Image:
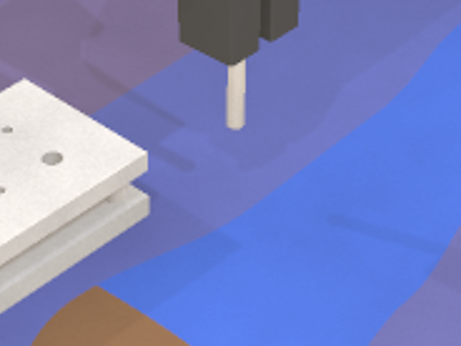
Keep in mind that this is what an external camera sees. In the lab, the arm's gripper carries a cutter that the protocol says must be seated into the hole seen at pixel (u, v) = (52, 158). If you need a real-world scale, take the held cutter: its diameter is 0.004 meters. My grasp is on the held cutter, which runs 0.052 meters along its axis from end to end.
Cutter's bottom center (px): (235,125)
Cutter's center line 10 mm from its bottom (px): (236,89)
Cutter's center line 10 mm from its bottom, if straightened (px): (235,90)
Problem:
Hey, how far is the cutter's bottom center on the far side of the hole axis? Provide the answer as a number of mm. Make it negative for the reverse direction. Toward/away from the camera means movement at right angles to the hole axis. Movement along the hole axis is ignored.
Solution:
+9
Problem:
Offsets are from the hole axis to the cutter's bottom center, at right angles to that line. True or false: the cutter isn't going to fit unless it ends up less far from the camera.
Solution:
True
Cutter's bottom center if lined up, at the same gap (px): (52,157)
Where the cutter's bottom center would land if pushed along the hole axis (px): (235,126)
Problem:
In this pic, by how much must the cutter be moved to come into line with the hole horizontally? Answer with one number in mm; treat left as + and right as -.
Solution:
+42 mm
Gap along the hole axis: 0 mm
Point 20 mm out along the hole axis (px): (48,86)
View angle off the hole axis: 52°
